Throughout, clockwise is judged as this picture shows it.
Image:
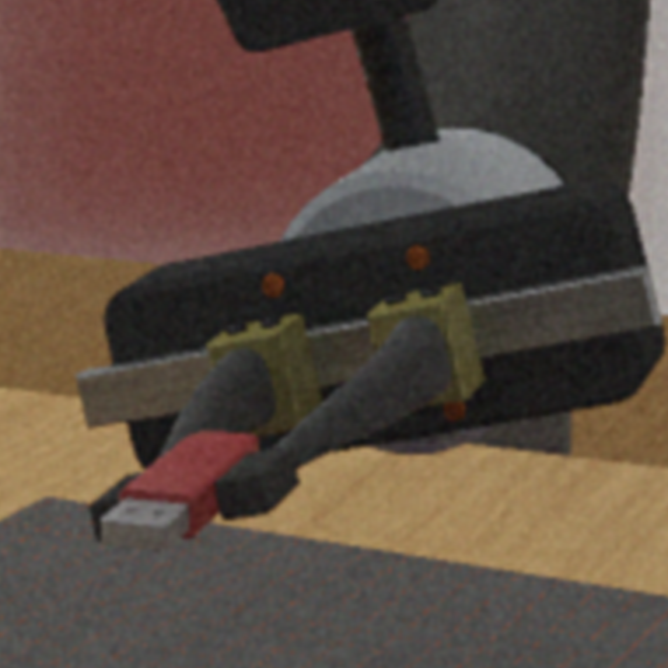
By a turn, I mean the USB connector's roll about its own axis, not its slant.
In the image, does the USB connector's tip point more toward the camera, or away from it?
Toward

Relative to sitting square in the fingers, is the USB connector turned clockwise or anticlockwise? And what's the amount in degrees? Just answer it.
Clockwise, 14°
